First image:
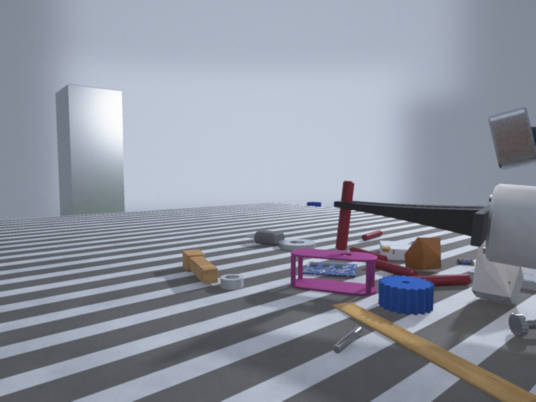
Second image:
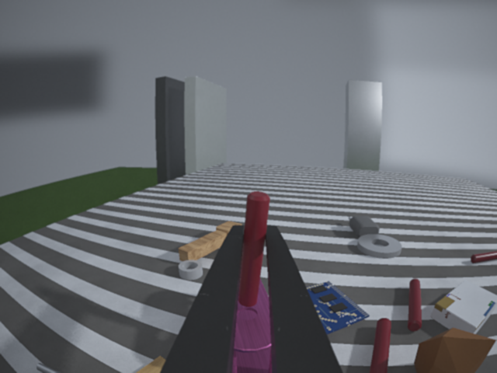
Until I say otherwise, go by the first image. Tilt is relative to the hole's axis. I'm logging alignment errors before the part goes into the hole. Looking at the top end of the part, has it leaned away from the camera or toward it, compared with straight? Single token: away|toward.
away

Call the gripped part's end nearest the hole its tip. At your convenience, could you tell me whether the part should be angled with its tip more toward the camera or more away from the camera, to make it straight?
Away

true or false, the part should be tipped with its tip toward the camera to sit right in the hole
false

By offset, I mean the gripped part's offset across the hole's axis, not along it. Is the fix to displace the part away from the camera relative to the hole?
No

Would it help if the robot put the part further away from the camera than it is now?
No

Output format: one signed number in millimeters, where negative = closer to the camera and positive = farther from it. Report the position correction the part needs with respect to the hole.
-2.1

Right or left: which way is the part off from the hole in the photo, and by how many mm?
Left, 4.7 mm

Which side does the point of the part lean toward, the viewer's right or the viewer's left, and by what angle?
The viewer's left, 6°
